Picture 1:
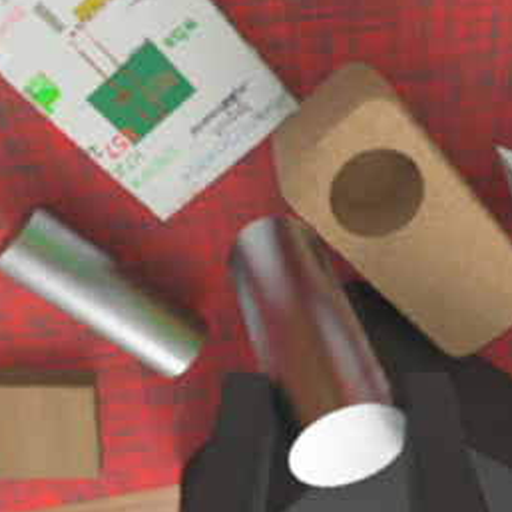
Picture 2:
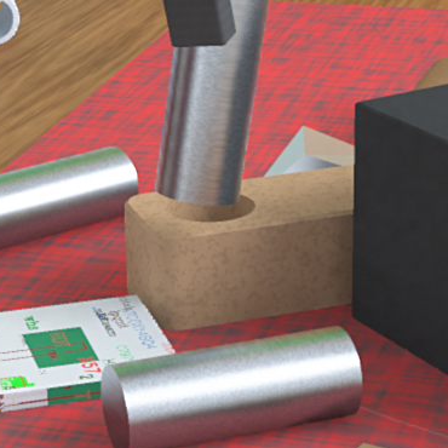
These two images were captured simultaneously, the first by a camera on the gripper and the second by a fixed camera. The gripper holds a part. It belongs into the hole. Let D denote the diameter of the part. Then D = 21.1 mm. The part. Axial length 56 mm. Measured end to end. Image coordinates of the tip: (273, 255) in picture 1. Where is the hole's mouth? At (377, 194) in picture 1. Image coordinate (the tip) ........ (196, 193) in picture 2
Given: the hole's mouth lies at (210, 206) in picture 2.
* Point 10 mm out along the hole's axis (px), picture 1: (385, 214)
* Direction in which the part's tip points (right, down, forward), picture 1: [-0.30, -0.66, 0.68]
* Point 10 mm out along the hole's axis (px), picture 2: (210, 170)
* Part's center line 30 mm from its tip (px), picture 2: (214, 74)
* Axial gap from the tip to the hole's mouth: 13.4 mm
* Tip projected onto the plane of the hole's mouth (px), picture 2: (197, 244)
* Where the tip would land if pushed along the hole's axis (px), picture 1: (269, 227)
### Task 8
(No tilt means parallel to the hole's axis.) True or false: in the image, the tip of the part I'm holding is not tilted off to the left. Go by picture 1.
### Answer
False
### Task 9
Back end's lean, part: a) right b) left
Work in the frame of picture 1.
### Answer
a
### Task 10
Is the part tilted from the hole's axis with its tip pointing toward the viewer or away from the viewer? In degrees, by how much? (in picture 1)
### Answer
Toward, 8 degrees
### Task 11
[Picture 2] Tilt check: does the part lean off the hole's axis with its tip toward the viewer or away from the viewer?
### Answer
Toward
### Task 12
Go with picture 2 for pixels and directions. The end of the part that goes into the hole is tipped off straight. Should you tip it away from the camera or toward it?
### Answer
away
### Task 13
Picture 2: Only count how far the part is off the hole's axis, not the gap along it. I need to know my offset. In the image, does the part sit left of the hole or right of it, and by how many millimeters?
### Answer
Left of it, 3.5 mm
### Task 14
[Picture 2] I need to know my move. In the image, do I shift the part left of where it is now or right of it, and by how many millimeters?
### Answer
Right of it, 3.5 mm
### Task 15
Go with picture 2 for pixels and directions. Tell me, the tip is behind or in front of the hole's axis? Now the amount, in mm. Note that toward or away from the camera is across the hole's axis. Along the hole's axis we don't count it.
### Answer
In front, 27.0 mm
